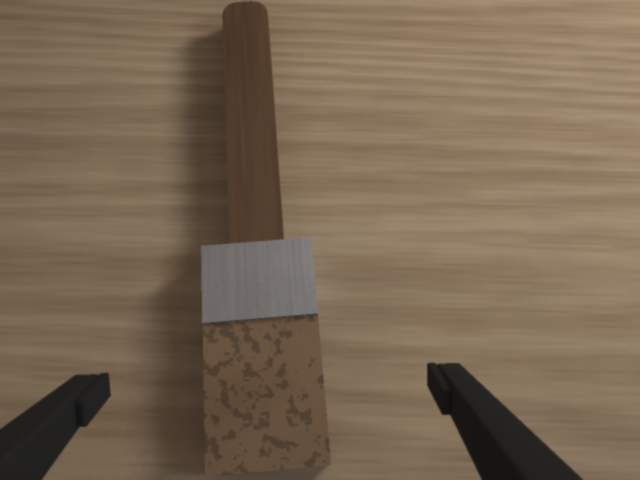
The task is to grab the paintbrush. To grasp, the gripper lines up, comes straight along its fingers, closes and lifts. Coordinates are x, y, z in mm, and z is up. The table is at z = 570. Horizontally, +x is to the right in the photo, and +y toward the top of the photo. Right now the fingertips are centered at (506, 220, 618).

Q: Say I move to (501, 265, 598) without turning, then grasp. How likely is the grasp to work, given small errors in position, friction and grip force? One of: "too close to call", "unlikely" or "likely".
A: unlikely

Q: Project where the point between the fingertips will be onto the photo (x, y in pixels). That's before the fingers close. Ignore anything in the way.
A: (262, 237)

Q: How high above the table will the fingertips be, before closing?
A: 28 mm

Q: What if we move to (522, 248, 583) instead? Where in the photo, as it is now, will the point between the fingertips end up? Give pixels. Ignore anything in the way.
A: (329, 301)

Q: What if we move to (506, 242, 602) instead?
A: (276, 304)

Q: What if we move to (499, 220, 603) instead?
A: (248, 385)

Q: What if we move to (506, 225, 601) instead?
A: (274, 366)
